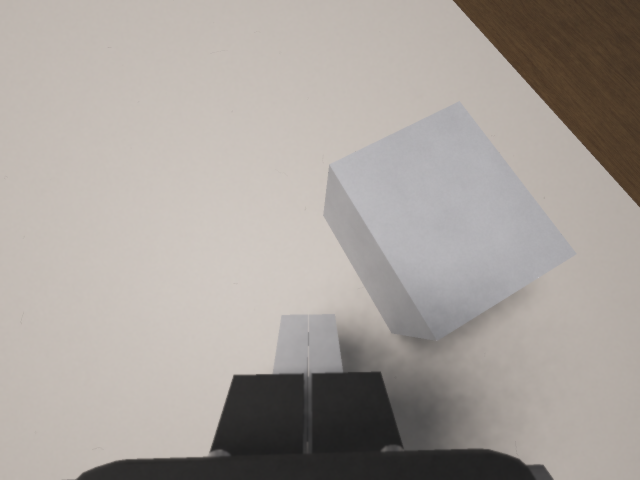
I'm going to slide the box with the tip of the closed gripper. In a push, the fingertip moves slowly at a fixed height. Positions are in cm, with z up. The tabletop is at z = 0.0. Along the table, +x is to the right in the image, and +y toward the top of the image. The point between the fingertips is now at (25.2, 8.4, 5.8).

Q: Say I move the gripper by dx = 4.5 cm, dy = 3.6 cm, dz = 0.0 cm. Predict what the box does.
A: It slides along with almost no turn.
